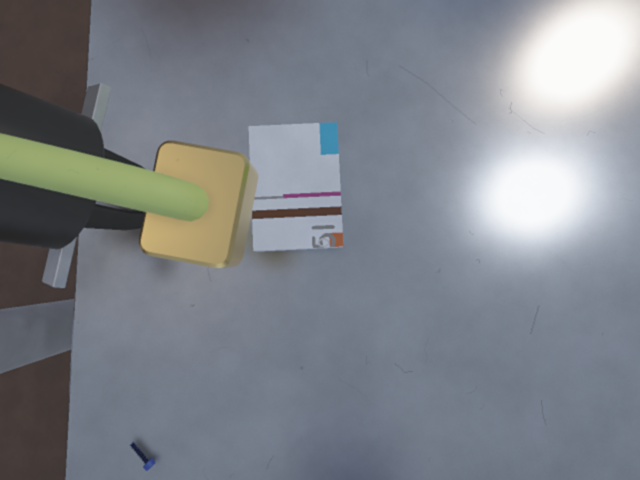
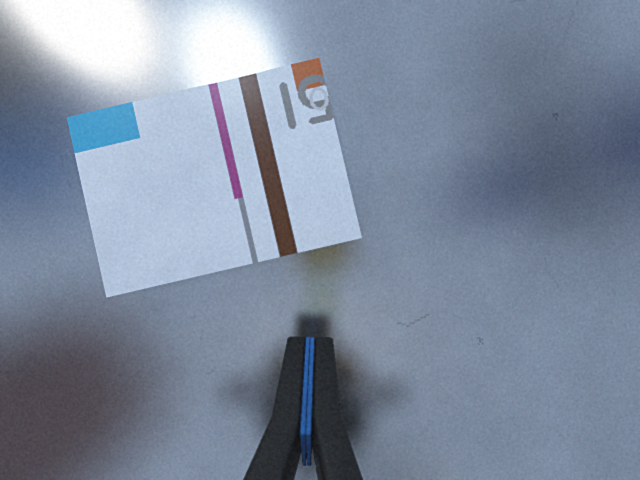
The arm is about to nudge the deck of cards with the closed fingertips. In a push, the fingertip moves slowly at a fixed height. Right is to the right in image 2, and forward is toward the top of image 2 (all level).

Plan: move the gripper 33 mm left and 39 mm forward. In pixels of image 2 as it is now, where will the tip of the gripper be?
(212, 240)

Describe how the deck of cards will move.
It slides, and turns clockwise by about 15° (seen from above).

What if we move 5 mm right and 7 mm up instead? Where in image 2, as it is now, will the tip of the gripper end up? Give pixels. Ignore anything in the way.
(325, 362)

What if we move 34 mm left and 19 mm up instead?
(187, 376)

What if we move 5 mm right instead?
(326, 355)
